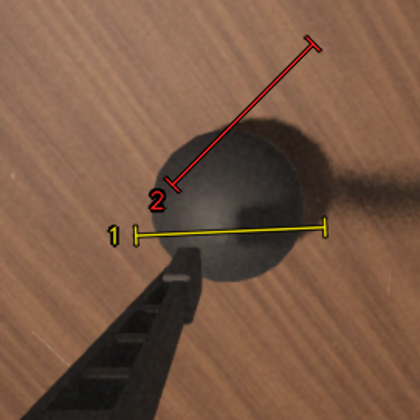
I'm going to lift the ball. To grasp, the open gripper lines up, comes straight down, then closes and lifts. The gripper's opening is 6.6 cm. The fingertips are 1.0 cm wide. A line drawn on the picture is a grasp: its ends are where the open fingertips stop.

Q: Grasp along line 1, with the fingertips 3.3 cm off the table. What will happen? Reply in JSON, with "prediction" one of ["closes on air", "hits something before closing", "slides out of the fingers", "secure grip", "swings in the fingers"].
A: {"prediction": "secure grip"}
